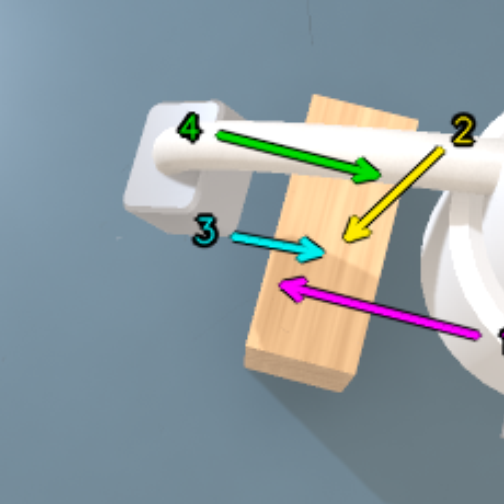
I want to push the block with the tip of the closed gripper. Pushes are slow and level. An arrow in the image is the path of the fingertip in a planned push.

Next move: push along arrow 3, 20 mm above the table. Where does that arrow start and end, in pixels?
From (234, 236) to (319, 252)

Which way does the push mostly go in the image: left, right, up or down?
right

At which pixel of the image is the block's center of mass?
(327, 249)

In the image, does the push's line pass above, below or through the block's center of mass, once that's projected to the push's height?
Through it

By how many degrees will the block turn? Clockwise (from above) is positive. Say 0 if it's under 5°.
0
